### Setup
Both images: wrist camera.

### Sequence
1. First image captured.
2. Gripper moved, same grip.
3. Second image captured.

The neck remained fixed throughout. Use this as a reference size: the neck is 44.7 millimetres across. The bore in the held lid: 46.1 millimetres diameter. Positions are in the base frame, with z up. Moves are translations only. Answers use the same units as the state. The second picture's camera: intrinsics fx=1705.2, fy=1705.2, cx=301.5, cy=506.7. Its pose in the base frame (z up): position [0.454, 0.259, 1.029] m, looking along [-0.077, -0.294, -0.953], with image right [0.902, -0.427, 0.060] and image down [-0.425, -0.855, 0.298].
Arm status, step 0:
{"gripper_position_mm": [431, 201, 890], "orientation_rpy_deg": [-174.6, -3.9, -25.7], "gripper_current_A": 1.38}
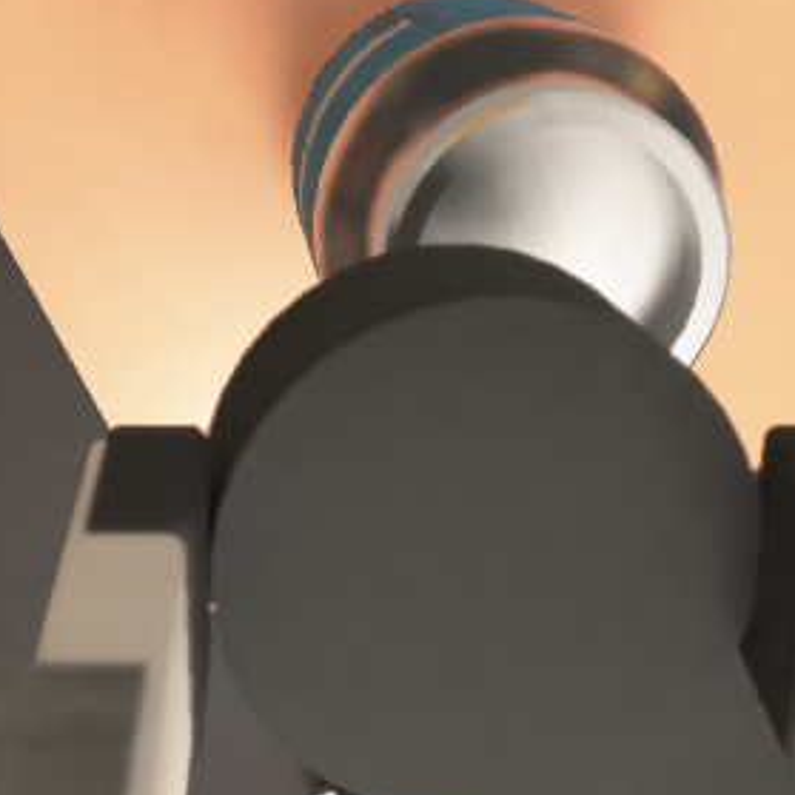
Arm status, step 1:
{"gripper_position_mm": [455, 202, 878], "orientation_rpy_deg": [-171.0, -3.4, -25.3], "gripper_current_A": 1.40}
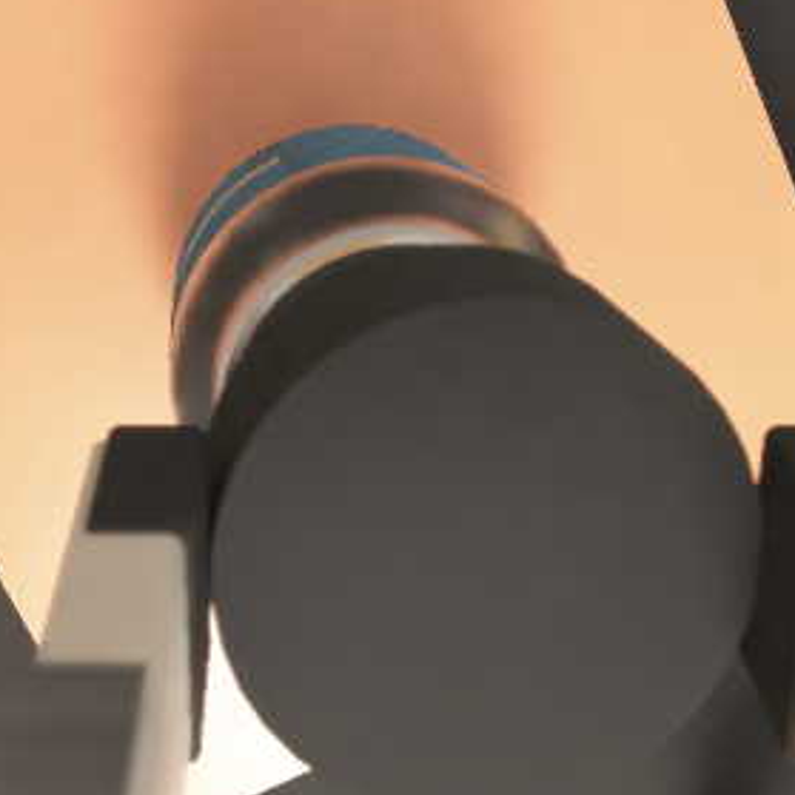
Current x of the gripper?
455
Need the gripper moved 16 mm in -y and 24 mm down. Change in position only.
[0, -16, -24]
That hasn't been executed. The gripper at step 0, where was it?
[431, 201, 890]
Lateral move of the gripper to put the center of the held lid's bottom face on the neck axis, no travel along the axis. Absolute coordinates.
[454, 201, 878]
